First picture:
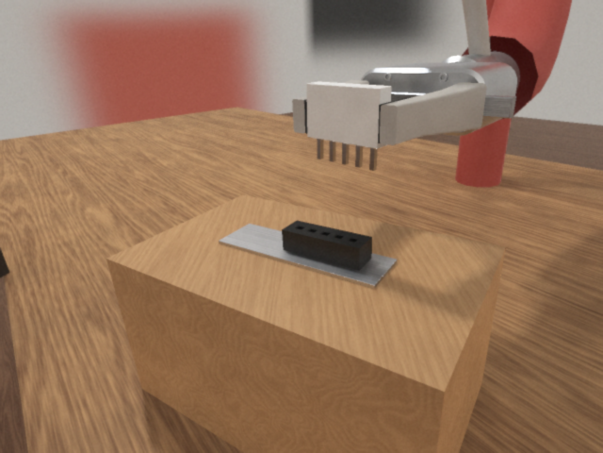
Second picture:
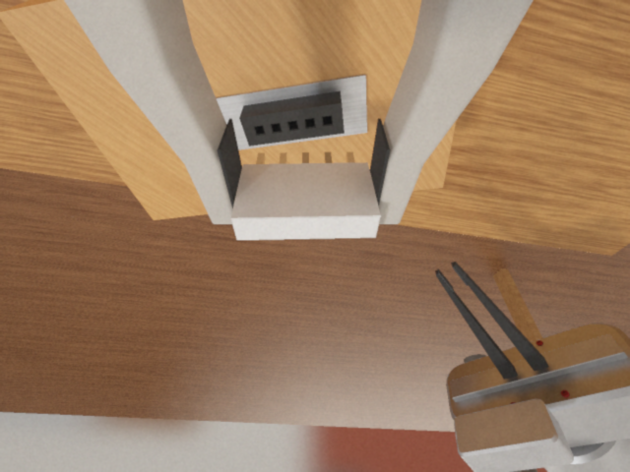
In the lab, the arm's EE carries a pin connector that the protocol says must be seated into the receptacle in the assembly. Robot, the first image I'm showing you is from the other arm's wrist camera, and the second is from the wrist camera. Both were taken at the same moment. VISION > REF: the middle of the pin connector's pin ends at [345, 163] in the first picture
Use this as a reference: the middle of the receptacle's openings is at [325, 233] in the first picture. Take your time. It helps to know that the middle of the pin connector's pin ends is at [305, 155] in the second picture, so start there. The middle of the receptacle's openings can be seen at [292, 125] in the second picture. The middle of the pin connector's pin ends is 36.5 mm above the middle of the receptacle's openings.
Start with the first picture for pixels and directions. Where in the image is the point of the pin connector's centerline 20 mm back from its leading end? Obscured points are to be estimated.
[346, 122]
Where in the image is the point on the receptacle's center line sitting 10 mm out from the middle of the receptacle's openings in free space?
[325, 215]
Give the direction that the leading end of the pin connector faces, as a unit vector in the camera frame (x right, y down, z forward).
[0.02, 0.91, 0.42]
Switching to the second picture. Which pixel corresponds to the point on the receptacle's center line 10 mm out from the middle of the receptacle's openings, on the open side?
[291, 137]
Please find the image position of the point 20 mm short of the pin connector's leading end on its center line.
[306, 190]
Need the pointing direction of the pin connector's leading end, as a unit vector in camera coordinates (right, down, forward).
[-0.03, -0.74, 0.67]
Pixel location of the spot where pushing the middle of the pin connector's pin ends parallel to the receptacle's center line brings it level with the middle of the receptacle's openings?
[307, 108]
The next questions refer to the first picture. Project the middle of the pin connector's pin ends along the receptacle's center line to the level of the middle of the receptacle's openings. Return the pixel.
[345, 231]
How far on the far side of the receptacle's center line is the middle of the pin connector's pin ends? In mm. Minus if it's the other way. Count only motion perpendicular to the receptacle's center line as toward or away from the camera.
+2.3
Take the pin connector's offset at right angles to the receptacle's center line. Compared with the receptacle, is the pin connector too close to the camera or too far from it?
Too far
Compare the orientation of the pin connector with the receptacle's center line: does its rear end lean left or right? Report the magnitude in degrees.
1 deg right
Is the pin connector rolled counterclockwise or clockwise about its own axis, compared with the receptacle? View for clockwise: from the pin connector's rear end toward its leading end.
Clockwise
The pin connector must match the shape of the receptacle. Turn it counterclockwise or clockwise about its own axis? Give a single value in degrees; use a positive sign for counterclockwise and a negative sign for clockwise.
+9
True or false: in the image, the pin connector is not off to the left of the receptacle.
True
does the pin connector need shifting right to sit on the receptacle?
no
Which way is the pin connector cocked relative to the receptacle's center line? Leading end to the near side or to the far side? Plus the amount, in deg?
1 deg to the far side
